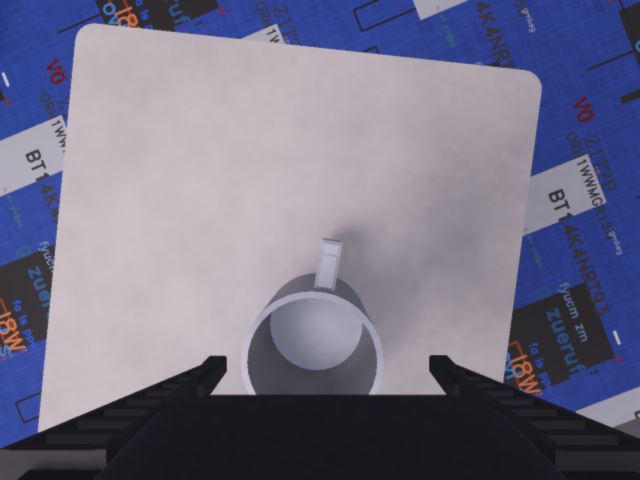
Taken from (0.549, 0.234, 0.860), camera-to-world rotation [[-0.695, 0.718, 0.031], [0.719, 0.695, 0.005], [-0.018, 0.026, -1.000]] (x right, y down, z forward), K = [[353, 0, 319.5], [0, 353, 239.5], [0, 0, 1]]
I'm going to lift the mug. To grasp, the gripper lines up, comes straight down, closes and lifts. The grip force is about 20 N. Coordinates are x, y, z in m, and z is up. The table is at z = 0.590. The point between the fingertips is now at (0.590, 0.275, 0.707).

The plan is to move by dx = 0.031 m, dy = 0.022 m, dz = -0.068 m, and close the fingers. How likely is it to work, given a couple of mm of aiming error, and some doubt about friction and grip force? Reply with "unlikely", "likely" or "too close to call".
too close to call

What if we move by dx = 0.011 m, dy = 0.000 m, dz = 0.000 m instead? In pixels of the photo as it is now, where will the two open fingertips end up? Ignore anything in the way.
(209, 382) and (410, 381)

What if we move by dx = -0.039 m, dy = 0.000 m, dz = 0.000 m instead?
(288, 301) and (492, 299)
